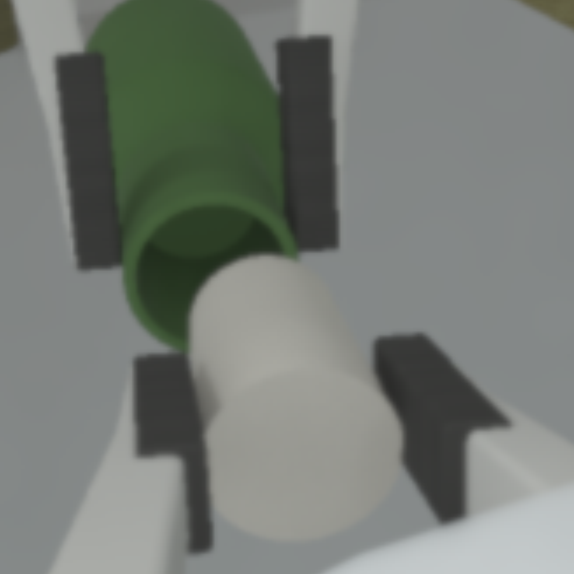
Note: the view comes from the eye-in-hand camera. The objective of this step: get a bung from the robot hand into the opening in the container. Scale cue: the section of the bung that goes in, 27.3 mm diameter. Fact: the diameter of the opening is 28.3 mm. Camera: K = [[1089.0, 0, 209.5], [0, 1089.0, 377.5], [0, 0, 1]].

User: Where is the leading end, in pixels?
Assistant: (263, 324)

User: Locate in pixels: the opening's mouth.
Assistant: (211, 276)

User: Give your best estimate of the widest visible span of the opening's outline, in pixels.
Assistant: 153 px

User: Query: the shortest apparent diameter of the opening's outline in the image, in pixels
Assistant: 139 px

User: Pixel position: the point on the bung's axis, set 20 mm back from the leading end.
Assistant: (279, 379)

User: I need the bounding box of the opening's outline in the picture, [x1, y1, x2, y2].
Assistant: [135, 204, 287, 344]

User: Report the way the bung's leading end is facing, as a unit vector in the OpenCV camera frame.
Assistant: [-0.09, -0.49, 0.87]

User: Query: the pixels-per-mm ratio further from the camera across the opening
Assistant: 4.9

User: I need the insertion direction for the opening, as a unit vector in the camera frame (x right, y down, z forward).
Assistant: [-0.09, -0.49, 0.87]

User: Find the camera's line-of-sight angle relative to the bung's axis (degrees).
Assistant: 27°

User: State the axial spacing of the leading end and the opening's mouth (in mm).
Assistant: 14.7 mm

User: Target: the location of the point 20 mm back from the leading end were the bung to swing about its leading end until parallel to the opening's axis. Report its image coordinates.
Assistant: (279, 379)

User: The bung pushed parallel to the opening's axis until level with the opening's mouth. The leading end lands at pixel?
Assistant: (252, 289)

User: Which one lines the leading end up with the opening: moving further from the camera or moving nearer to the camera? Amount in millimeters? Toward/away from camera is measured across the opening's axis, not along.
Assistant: Nearer, 4.5 mm

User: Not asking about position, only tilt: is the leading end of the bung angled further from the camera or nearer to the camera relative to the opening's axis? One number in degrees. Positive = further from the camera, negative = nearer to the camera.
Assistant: 0
